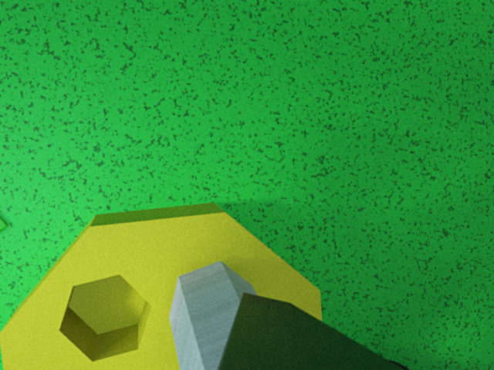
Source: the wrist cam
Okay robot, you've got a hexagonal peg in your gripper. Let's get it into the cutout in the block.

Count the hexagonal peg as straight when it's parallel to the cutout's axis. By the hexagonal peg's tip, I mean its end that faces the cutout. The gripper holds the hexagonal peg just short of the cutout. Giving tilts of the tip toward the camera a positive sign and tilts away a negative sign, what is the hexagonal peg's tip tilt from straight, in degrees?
+10.6°
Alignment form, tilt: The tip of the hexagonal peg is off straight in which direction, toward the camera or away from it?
The tip is off straight by 10.6° toward the camera.
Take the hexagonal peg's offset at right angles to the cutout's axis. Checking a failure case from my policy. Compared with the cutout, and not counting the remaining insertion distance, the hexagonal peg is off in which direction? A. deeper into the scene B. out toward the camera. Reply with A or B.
B
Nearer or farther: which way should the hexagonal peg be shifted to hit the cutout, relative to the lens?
Farther
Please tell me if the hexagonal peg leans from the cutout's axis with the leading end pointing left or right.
Left
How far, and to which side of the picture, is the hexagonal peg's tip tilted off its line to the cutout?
1.6° to the left
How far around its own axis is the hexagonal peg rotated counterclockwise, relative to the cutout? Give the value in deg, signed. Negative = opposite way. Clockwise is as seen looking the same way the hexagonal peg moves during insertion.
6.5
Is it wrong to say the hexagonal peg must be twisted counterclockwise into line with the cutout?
Yes
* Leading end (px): [211, 301]
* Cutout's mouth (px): [106, 318]
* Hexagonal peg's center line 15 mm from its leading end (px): [220, 326]
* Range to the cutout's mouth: 17.3 cm
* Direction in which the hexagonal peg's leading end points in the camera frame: [-0.23, -0.27, 0.94]
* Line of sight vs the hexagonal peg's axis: 28.8°
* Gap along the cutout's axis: 3.2 mm
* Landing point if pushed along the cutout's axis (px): [209, 298]
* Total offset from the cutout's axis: 30.5 mm
